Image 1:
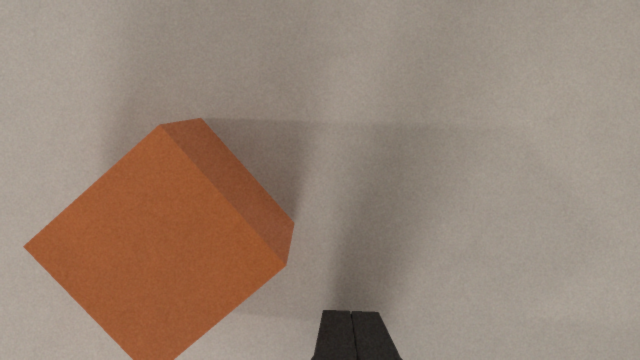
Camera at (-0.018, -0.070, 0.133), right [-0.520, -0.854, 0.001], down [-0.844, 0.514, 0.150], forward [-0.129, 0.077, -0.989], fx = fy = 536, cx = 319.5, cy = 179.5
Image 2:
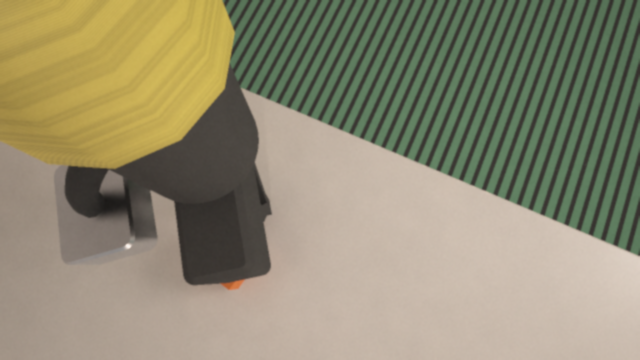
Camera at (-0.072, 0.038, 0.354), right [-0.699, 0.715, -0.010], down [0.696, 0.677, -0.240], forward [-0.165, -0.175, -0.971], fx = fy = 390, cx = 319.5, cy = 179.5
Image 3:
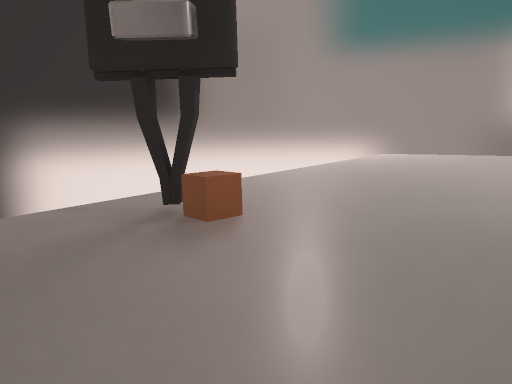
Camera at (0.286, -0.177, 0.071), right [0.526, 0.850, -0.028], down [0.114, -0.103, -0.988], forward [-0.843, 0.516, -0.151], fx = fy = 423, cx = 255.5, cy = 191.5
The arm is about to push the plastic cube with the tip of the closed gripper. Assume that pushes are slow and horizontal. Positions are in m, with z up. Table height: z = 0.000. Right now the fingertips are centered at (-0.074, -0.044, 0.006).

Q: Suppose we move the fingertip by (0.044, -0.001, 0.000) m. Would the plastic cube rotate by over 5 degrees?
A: Yes.
